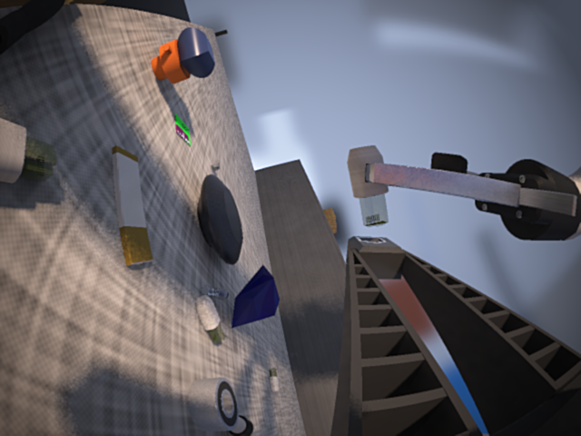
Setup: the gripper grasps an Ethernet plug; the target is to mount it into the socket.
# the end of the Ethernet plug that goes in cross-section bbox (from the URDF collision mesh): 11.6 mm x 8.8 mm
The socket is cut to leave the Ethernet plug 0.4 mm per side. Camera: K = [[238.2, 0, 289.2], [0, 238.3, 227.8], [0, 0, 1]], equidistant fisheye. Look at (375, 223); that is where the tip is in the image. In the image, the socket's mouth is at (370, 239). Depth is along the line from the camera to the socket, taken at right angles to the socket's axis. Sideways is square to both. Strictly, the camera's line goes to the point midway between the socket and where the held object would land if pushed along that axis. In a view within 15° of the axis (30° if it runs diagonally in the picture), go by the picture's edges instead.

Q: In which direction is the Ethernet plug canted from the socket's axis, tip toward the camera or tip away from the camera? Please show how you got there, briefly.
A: If it were straight, the Ethernet plug would be seen about 81° from end-on
It's seen about 76° from end-on
Its rear end leans 81 - 76 = 5° toward the camera, so its tip points away from the camera
So: Away

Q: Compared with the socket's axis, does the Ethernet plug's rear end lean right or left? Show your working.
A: Tip at (375, 223)
30 mm back along its center line: (366, 164)
If it were straight, that would be at (380, 164)
The difference has a component of 14.2 px left
At about 2.0 px/mm, that's 14.2 / 2.0 = 7.1 mm
Its rear end leans asin(7.1 / 30) = 14° that way, so its tip points right
So: Left
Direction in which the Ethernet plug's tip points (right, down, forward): [0.22, 0.96, 0.20]
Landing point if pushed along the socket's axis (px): (374, 240)
